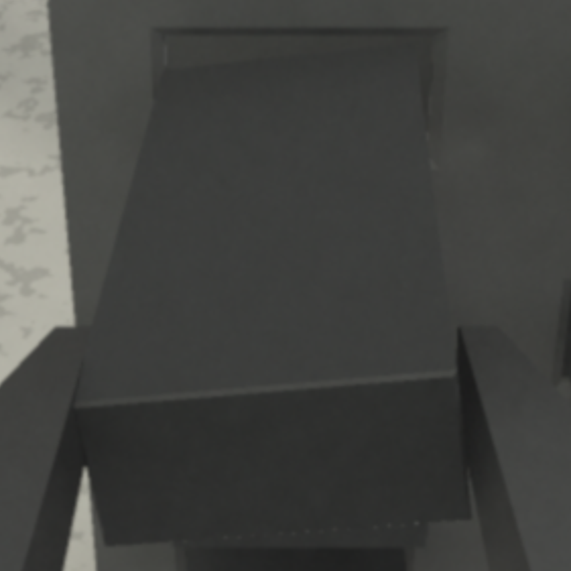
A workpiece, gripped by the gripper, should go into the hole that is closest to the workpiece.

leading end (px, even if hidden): (295, 110)
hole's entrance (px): (298, 100)
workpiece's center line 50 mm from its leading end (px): (284, 298)
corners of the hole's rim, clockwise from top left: (163, 39), (434, 39), (427, 159), (168, 159)
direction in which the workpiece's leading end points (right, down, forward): [0.04, -0.39, 0.92]
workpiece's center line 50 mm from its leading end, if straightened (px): (300, 323)
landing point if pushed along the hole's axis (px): (295, 104)
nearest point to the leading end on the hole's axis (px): (298, 107)
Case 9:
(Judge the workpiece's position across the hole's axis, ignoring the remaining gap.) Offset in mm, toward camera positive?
-1 mm
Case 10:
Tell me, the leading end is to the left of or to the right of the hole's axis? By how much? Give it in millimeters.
0 mm
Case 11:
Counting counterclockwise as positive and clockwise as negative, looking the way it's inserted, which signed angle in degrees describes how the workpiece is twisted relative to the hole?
8°
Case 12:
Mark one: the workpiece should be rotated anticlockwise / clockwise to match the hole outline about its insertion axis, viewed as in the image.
clockwise
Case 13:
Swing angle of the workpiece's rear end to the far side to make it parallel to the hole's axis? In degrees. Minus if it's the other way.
4
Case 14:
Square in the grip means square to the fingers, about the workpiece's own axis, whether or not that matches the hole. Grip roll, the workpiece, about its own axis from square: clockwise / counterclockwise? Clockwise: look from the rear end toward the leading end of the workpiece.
counterclockwise
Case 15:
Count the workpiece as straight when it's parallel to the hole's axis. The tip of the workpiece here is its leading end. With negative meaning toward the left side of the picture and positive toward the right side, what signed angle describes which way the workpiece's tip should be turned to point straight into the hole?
-2°
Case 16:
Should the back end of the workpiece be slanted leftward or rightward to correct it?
It should be slanted rightward.
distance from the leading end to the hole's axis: 1 mm
